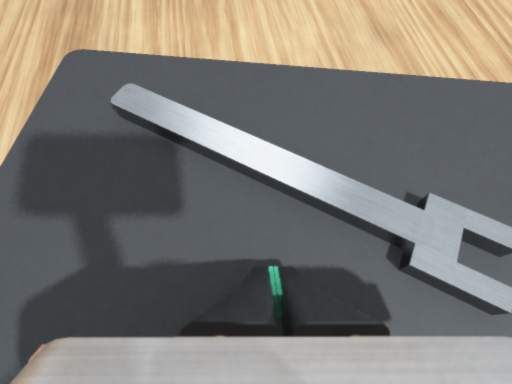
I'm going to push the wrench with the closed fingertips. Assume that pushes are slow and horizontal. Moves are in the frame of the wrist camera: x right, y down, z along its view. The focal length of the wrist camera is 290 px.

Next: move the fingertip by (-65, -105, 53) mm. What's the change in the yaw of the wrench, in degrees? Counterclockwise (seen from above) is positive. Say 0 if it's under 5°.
-15

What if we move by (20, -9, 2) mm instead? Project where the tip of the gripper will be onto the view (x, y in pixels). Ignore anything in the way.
(320, 254)

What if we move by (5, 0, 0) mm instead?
(285, 276)

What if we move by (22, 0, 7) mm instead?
(321, 271)

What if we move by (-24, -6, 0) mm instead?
(216, 261)
